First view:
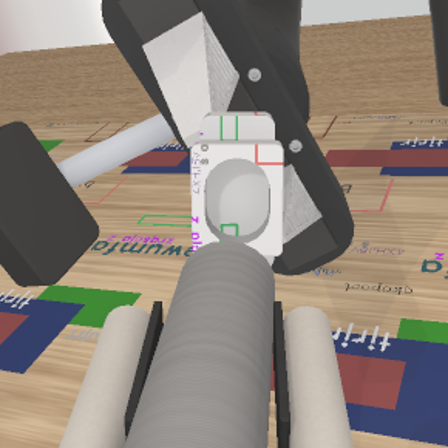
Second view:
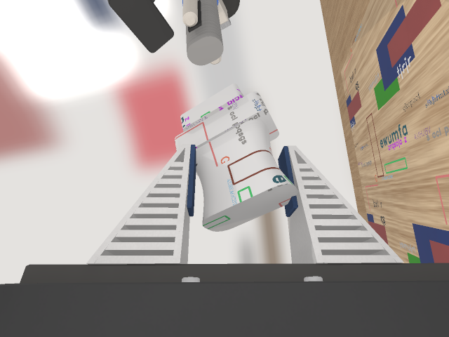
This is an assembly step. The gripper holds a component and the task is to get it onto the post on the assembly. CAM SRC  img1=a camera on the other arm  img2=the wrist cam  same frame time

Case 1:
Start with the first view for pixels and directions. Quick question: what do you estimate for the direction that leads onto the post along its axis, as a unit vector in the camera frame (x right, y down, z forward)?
[-0.06, 0.37, -0.93]
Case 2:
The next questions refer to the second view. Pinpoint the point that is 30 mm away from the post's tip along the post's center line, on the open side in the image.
(208, 85)
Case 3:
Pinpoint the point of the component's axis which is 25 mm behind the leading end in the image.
(230, 151)
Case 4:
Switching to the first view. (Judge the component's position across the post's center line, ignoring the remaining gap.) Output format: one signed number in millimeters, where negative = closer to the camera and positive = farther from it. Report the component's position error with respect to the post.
6
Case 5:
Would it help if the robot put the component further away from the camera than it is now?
No
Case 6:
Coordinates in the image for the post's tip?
(228, 297)
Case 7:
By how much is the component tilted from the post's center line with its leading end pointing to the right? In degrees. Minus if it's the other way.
2.1
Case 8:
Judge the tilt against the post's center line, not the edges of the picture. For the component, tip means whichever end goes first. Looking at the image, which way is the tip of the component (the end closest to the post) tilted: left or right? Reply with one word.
right
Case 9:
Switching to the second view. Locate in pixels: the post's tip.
(205, 51)
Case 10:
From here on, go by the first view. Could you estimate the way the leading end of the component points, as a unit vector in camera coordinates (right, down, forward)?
[0.01, 0.18, -0.98]
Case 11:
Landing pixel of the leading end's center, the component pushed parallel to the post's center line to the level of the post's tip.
(212, 322)
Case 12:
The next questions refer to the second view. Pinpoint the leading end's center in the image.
(218, 115)
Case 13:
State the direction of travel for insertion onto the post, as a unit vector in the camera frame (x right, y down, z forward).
[-0.09, -0.88, 0.46]
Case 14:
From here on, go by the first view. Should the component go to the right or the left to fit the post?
It should go to the right.
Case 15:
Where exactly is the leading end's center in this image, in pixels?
(237, 201)
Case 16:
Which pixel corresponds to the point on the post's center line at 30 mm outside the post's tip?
(240, 226)
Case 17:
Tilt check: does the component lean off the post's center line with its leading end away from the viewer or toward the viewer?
Toward
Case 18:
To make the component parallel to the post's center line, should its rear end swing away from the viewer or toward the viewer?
Toward
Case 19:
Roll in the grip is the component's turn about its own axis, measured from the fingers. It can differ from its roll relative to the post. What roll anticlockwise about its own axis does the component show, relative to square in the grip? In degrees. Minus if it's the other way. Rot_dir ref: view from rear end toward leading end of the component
30.3
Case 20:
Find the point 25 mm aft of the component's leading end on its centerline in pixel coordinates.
(238, 183)
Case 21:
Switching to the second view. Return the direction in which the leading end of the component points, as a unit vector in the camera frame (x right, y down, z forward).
[-0.23, -0.78, 0.58]
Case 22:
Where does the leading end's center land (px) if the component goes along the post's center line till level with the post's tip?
(210, 43)
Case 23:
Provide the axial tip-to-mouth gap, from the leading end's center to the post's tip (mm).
57
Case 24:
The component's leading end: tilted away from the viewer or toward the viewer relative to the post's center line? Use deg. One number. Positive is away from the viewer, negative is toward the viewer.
8.4
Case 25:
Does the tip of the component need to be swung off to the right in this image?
Yes.
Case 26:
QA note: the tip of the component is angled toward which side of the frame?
Left
